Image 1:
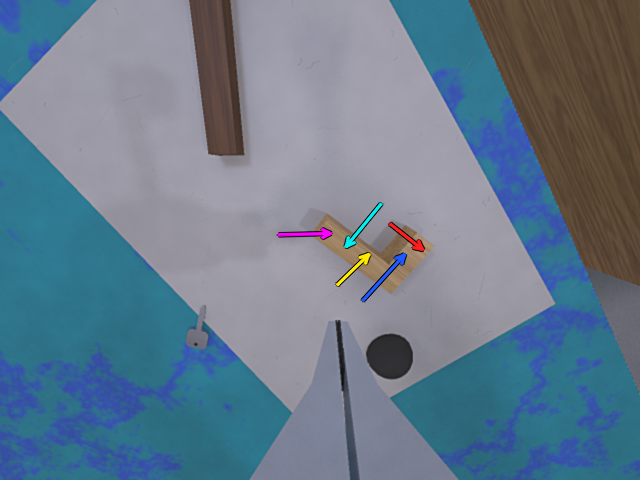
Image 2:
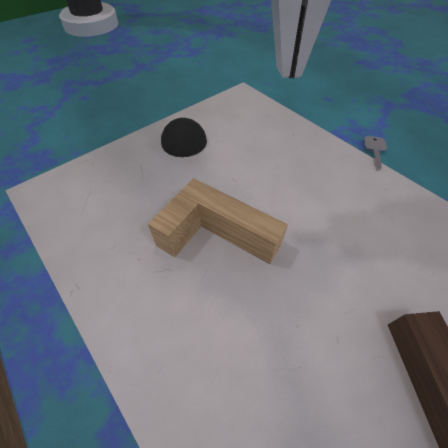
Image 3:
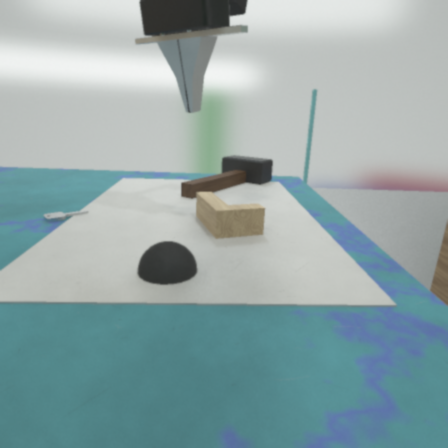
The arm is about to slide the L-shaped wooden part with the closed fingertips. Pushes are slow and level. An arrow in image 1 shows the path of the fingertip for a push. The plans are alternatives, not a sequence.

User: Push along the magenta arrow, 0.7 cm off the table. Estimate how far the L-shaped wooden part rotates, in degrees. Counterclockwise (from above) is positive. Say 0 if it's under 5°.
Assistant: -8

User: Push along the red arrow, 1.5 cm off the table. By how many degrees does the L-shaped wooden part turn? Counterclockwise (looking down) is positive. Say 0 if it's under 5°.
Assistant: -33
